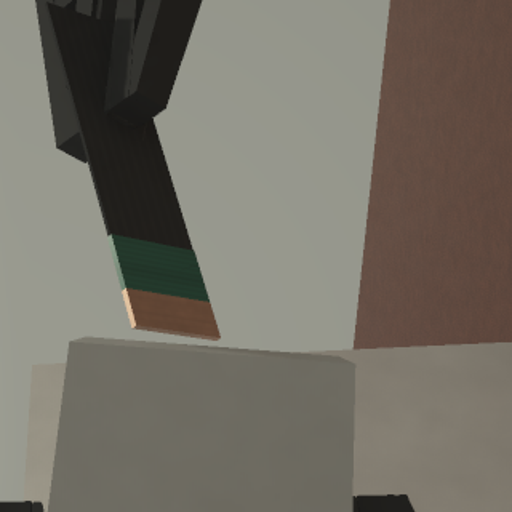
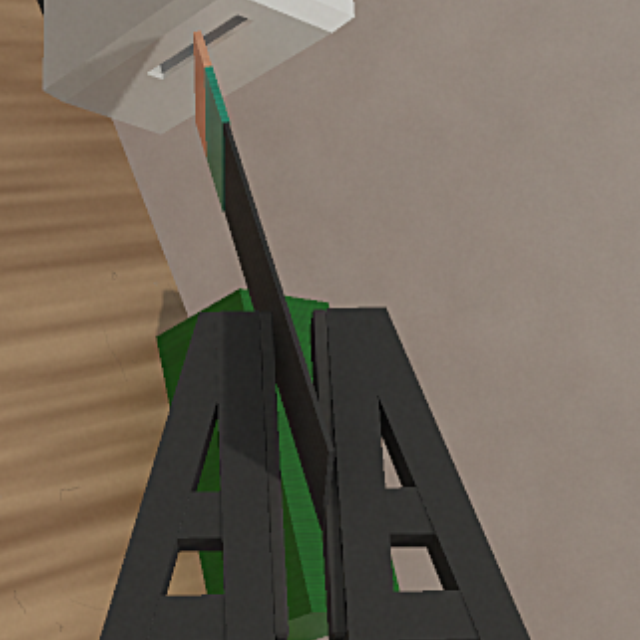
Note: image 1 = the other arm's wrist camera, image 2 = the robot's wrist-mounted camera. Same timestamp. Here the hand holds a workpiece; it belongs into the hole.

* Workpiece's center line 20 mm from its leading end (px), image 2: (257, 268)
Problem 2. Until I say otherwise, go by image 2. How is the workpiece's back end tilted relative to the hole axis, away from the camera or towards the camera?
Towards
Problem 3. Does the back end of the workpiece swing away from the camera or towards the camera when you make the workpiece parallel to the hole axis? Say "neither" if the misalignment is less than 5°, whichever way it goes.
Away
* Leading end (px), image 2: (198, 78)
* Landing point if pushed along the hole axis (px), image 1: (175, 360)
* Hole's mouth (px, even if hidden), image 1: (175, 361)
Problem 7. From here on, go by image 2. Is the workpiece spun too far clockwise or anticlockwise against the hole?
anticlockwise
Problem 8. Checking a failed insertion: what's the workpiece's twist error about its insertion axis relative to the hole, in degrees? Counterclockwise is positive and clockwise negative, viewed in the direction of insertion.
38°
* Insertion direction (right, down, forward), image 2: [-0.01, -0.92, 0.39]
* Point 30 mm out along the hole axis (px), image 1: (197, 101)
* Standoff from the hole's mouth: 3 mm
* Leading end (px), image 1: (177, 333)
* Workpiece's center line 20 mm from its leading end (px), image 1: (127, 161)
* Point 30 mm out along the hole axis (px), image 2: (209, 396)
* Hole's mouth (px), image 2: (198, 48)
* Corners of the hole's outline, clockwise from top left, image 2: (151, 73), (237, 17), (248, 21), (162, 77)
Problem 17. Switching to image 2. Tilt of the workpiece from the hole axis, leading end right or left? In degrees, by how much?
11° left
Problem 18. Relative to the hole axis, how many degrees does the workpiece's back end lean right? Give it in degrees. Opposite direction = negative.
11
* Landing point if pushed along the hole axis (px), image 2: (197, 47)
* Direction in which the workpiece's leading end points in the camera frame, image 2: [-0.18, -0.77, 0.61]
